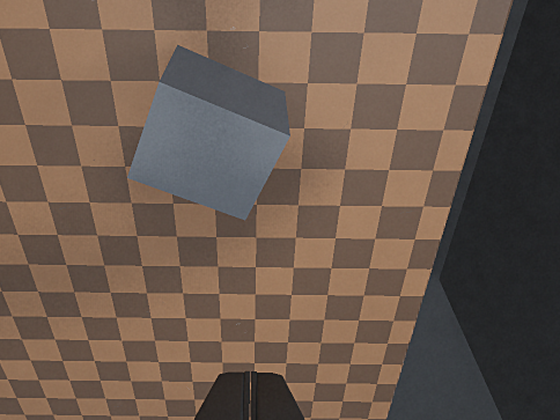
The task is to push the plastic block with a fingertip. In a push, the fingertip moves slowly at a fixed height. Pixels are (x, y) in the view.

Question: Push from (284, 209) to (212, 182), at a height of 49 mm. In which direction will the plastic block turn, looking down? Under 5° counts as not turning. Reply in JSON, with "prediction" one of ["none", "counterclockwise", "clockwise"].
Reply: {"prediction": "clockwise"}
